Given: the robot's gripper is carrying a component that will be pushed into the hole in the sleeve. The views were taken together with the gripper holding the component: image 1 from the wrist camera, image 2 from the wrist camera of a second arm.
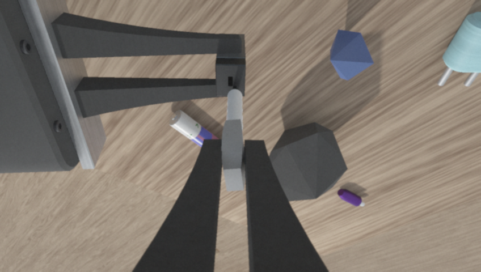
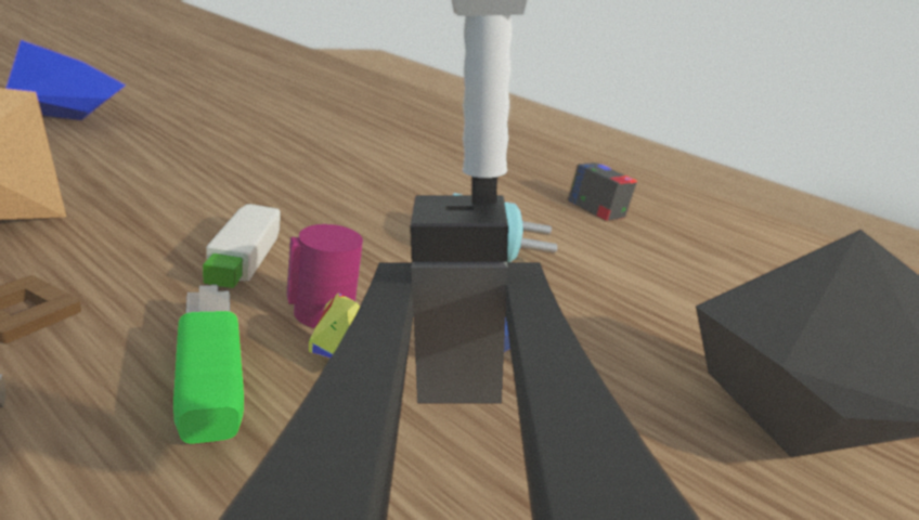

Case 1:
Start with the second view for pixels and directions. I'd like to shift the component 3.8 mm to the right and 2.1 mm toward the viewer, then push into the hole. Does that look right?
Not yet. That move goes the wrong way. Roll the component 6.9° clockwise, as seen from its rear end. Move the component 3.8 mm to the left and 2.1 mm toward the viewer. Then guide it straight in.
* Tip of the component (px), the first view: (235, 90)
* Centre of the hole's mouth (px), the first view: (230, 81)
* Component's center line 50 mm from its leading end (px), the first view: (233, 175)
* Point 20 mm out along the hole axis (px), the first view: (229, 108)
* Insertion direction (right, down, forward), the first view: [-0.01, -0.62, 0.79]
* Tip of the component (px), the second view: (483, 202)
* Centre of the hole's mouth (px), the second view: (459, 208)
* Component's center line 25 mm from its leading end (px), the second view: (487, 35)
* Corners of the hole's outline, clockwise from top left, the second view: (445, 205), (473, 205), (474, 210), (444, 210)
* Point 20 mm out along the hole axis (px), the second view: (459, 76)
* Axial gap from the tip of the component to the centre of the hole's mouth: 0.2 mm
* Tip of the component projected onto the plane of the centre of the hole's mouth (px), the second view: (483, 203)
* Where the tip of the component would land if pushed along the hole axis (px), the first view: (235, 89)
